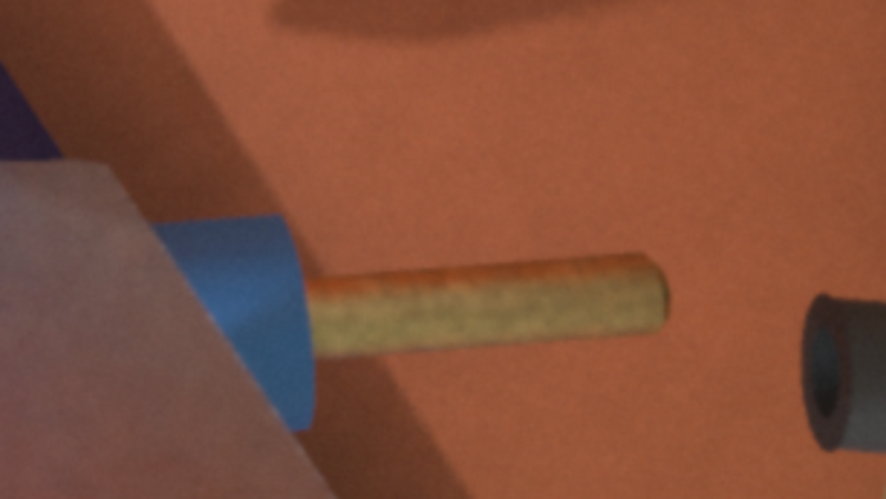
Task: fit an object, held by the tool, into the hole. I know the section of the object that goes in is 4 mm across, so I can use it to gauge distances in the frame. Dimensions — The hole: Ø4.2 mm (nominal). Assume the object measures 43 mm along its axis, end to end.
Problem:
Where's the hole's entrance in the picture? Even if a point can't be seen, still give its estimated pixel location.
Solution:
(825, 371)
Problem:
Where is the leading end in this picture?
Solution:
(659, 292)
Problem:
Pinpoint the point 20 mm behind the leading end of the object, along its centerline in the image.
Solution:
(249, 323)
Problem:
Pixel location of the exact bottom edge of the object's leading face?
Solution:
(664, 321)
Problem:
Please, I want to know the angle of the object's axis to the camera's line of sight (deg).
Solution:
69.9 degrees
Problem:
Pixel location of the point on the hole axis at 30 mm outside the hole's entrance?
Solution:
(179, 318)
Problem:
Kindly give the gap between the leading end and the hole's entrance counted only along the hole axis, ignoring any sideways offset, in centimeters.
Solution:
0.7 cm
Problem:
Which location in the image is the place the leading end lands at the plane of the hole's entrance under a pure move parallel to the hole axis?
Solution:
(814, 304)
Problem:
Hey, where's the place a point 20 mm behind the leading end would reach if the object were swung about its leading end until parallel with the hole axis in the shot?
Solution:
(242, 260)
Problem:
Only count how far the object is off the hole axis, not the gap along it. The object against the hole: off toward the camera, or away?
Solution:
away
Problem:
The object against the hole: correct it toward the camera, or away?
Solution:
toward the camera
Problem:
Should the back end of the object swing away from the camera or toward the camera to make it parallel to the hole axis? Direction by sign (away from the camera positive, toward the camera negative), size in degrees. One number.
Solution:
7.6
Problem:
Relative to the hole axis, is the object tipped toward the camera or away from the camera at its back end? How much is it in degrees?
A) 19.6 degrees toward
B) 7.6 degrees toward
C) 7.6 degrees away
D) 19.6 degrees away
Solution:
B
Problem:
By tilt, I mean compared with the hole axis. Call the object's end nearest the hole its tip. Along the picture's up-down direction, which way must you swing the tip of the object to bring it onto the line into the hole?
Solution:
Downward
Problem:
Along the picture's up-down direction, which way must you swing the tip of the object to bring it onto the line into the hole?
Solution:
Downward
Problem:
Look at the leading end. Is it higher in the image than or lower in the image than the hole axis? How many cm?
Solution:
Higher, 0.3 cm
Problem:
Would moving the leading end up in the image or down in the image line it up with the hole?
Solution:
Down
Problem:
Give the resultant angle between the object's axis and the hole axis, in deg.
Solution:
11.7 degrees
